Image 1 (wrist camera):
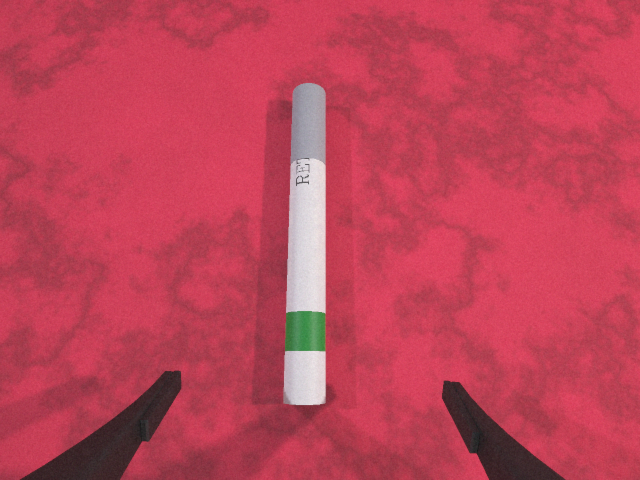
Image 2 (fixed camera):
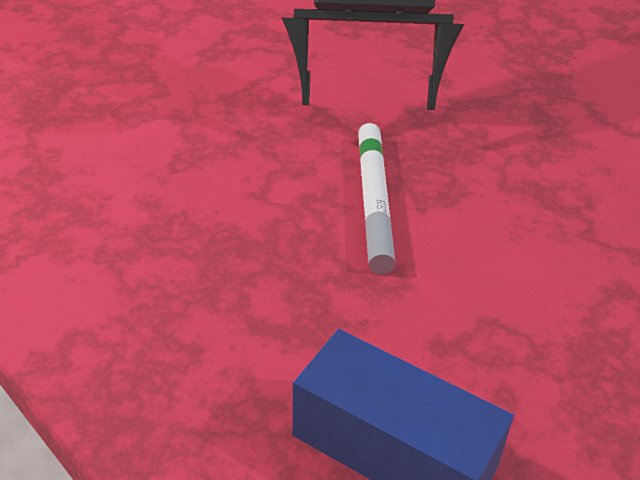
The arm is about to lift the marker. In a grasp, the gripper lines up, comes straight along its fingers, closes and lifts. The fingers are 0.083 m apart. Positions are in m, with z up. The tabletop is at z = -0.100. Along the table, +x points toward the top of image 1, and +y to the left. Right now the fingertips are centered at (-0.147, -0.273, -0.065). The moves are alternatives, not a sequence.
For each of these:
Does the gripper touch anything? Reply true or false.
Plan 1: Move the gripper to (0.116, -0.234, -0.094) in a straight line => true
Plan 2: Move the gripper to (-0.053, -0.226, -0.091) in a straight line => true
